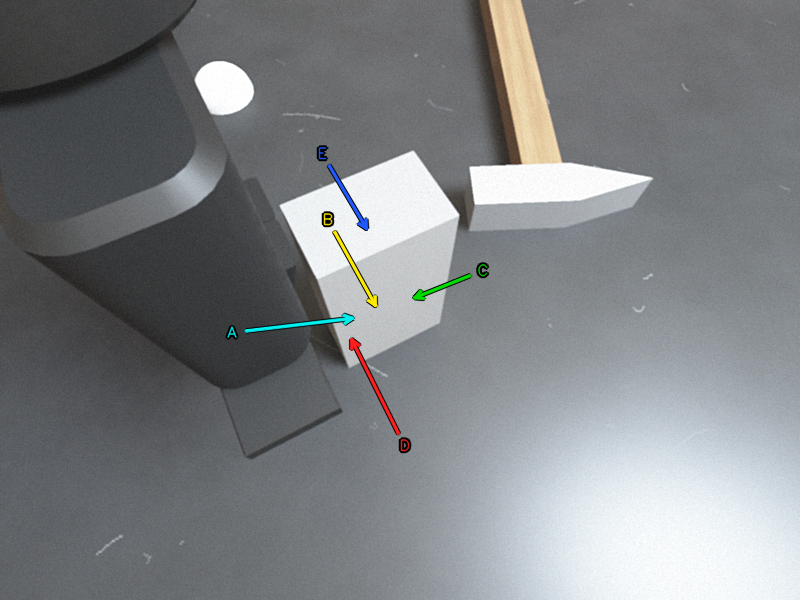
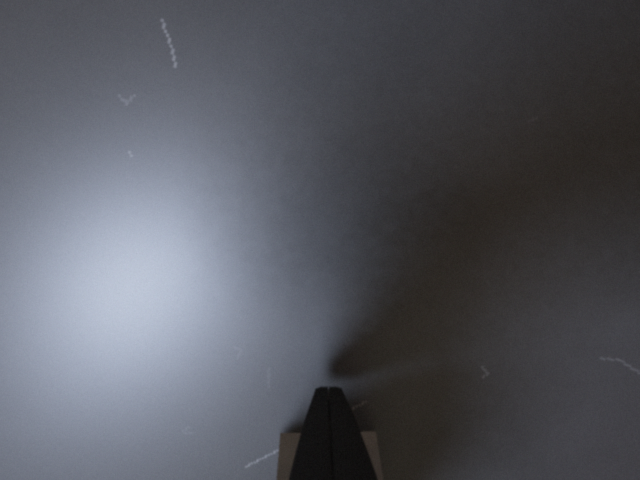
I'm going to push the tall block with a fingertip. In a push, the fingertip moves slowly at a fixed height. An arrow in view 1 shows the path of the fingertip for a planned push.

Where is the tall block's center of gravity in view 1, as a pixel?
(376, 276)

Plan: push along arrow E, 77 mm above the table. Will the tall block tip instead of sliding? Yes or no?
Yes
